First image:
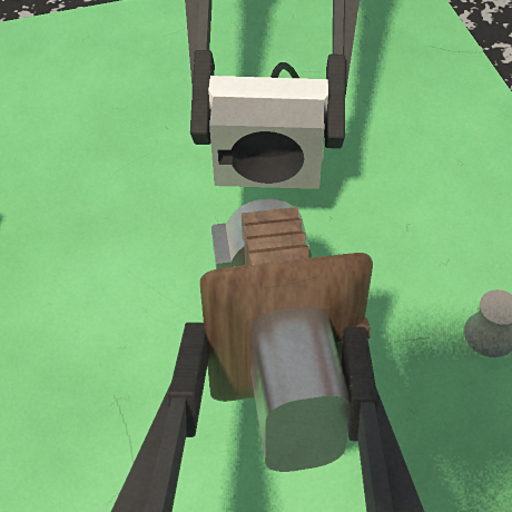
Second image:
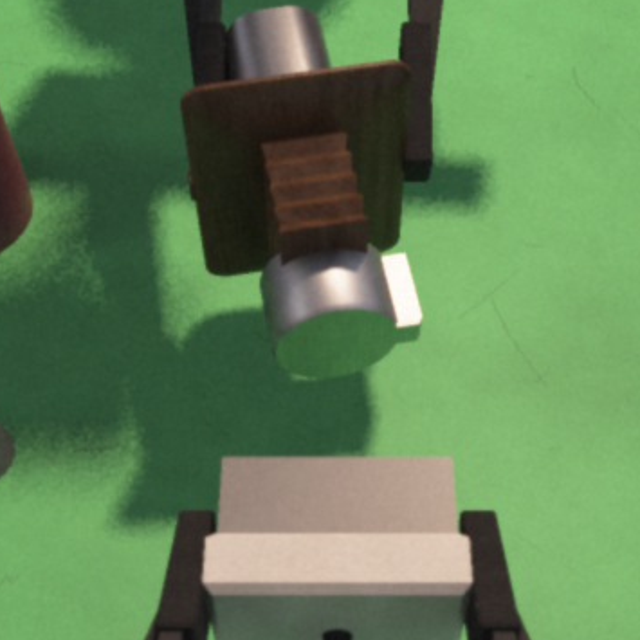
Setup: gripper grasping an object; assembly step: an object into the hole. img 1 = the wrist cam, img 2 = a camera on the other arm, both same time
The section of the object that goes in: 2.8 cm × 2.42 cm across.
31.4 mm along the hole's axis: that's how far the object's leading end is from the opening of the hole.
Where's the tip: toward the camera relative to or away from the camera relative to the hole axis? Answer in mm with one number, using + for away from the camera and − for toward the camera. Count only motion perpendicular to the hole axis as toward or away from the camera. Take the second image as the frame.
-2.7
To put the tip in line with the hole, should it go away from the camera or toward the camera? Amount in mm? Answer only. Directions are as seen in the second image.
Away, 2.7 mm
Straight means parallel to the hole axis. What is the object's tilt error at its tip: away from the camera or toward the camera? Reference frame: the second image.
The tip is off by 4.8° away from the camera.
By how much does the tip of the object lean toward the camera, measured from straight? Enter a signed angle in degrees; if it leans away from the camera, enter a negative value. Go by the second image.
-4.8°
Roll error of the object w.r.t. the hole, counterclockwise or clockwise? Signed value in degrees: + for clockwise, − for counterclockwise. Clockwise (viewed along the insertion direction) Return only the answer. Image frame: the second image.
0.5
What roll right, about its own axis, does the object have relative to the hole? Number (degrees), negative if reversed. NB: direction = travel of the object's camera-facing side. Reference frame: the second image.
-0.5
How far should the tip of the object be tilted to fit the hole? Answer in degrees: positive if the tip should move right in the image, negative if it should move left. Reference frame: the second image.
-10.7°
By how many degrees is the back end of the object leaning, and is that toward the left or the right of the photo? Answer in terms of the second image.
10.7°, toward the left.
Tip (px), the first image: (263, 225)
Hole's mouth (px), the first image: (266, 158)
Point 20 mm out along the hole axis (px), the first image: (264, 203)
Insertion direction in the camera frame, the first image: [0.00, -0.76, 0.65]
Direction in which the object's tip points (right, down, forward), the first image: [-0.18, -0.70, 0.69]
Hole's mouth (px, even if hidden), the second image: (337, 502)
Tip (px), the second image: (337, 345)
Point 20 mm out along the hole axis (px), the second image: (337, 404)
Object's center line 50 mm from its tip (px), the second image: (292, 142)
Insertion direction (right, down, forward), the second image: [0.00, 0.80, -0.60]
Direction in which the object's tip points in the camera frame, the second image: [0.19, 0.83, -0.52]
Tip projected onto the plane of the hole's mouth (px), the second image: (337, 494)
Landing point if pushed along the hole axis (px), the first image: (267, 152)
